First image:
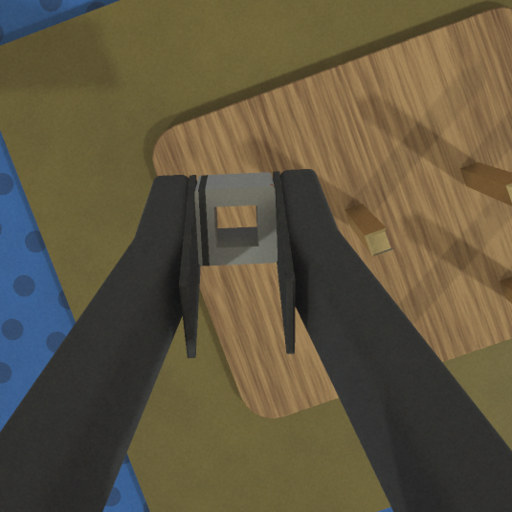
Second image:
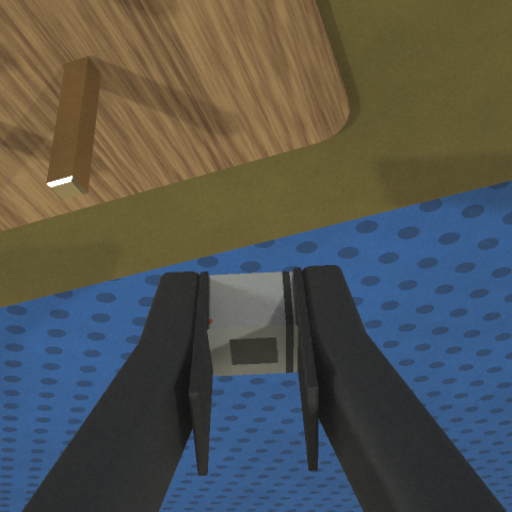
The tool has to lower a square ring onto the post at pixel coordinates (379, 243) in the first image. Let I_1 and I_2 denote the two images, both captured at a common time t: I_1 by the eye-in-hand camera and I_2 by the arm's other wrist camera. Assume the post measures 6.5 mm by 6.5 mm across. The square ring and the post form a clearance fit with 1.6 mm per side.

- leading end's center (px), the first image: (236, 208)
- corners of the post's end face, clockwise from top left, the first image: (368, 237), (385, 231), (391, 248), (374, 254)
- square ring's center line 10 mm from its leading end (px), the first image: (236, 221)
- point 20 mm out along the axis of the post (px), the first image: (395, 262)
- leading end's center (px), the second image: (252, 298)
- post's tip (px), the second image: (67, 191)
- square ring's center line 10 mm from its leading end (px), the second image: (253, 336)
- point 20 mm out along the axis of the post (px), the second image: (57, 267)
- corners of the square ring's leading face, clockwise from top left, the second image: (207, 274), (293, 270), (293, 320), (214, 323)
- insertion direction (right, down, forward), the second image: [-0.06, -0.80, 0.59]
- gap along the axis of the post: 21.2 mm
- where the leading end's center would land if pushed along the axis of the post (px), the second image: (247, 221)
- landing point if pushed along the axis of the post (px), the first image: (238, 194)
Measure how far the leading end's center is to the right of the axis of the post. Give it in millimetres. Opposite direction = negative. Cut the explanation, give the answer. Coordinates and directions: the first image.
-39.8
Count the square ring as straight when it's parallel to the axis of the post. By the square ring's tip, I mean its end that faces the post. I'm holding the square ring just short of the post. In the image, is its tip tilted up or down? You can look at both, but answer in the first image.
Up
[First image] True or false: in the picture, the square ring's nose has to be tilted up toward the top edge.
False
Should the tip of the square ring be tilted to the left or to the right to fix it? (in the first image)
The tip should be tilted to the right.
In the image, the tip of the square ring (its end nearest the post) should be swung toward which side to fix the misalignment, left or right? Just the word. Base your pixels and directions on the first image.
right
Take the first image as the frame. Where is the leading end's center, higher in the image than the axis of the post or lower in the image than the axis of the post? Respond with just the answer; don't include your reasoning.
higher
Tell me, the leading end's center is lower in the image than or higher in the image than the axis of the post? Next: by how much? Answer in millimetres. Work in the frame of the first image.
higher, 13.6 mm
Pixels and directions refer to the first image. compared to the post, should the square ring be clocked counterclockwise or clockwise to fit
counterclockwise
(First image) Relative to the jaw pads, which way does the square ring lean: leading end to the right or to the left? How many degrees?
0°
